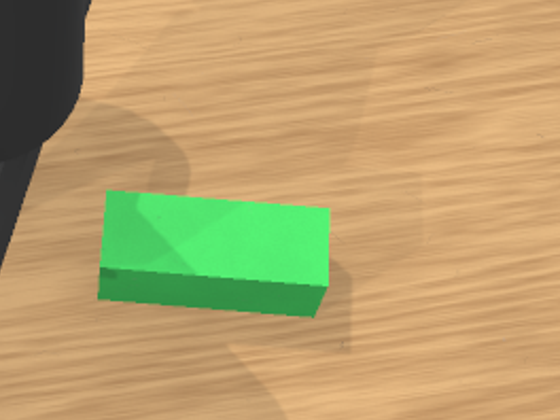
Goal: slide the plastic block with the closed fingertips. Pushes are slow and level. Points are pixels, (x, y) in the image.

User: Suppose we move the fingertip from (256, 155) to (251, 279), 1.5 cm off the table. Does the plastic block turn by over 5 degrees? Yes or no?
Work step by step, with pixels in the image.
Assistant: In the image, it goes mostly down.
The center of mass is at (211, 254). Projected to the push's height, it's at (212, 249).
The push's line passes right of the center of mass.
Pushing down, right of the center of mass, turns it clockwise.
Answer: Yes
